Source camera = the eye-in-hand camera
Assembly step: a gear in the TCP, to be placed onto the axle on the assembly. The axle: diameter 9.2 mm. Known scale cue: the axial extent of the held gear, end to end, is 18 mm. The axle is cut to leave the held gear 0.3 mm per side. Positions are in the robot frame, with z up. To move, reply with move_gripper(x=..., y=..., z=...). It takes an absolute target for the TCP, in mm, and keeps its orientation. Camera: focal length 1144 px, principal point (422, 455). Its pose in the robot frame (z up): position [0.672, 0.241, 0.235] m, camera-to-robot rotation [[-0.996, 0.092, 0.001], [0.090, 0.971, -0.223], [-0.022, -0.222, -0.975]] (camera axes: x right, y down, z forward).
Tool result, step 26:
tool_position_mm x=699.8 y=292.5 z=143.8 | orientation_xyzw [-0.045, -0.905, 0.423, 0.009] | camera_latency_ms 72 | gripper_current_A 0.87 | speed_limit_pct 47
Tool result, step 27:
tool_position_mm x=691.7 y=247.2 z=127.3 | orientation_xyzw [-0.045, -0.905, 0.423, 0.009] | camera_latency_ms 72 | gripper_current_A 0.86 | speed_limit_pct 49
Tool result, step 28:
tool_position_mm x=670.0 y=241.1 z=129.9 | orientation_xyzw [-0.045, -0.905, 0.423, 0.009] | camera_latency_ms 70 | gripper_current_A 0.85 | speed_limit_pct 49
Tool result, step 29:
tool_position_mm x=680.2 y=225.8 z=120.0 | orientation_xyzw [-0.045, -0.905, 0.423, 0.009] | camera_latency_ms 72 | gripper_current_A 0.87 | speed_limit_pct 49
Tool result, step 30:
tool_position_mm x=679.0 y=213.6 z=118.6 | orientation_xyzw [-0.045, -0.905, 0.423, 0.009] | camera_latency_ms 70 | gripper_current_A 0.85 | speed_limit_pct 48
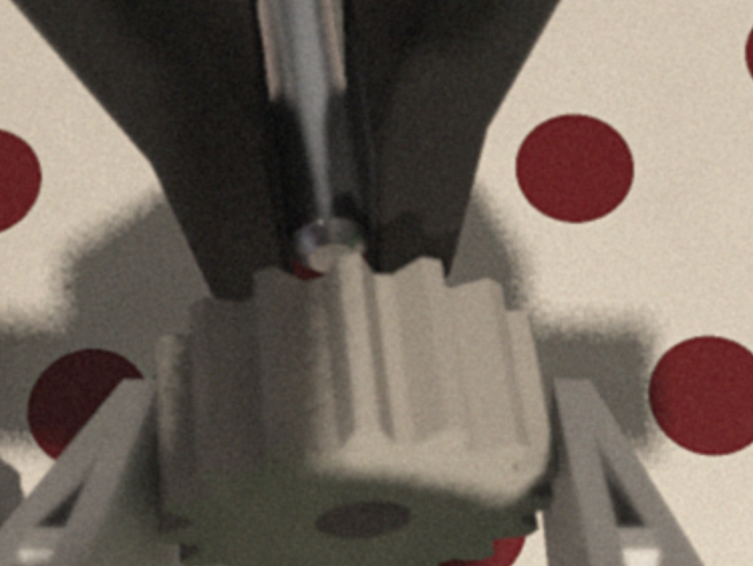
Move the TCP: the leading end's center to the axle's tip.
move_gripper(x=680.1, y=198.9, z=112.9)
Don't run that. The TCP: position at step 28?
x=670.0 y=241.1 z=129.9
